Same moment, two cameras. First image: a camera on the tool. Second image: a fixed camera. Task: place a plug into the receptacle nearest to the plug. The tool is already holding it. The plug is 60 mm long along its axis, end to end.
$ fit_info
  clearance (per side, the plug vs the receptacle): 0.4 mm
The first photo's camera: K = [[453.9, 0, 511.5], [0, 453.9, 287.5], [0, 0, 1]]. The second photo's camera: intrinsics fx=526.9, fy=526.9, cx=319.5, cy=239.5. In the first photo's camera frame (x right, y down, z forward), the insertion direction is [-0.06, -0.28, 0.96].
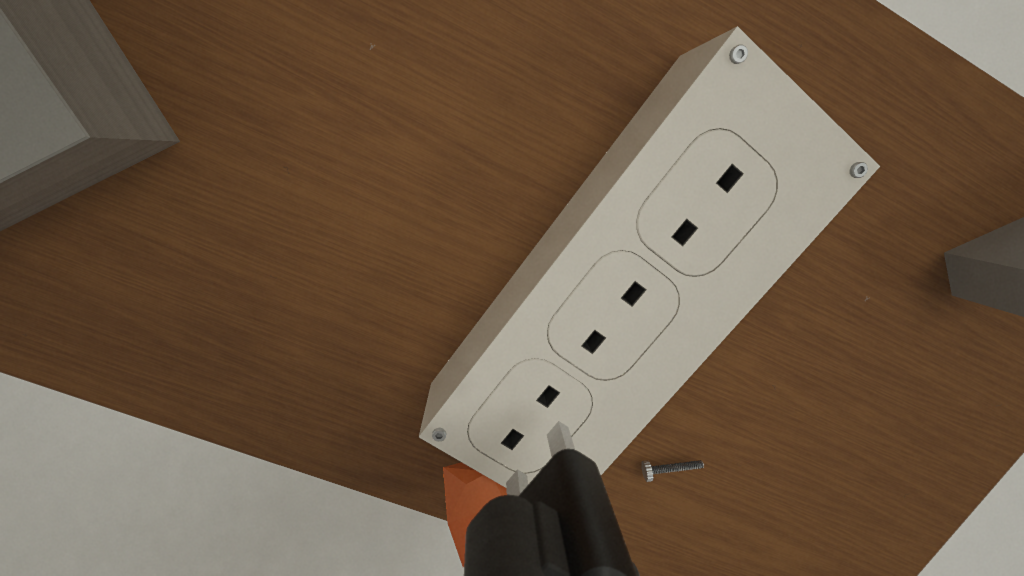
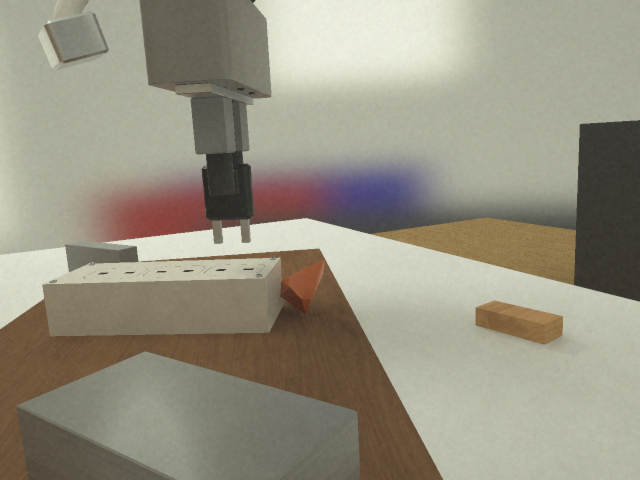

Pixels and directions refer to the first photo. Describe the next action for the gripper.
It's lined up and straight, so slide it straight in.
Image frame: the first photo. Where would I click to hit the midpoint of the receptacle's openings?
(530,418)
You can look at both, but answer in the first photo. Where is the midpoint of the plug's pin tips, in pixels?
(536,454)
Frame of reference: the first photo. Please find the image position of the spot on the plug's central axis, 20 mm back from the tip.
(544,498)
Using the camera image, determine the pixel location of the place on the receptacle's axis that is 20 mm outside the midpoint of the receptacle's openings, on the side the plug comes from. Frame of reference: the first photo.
(535,451)
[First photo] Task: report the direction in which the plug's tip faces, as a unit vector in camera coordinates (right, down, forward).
[-0.06, -0.28, 0.96]
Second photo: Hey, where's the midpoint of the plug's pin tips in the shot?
(232,243)
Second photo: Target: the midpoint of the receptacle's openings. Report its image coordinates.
(234,269)
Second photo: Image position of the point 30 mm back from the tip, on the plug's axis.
(229,204)
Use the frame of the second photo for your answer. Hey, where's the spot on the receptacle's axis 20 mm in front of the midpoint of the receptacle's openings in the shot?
(232,244)
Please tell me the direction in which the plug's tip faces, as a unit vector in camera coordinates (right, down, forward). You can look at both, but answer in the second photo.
[0.05, 0.98, 0.18]
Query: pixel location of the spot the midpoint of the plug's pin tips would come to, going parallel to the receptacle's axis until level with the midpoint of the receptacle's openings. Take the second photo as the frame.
(234,269)
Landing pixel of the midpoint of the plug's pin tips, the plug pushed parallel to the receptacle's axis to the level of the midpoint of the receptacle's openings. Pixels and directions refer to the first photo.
(530,418)
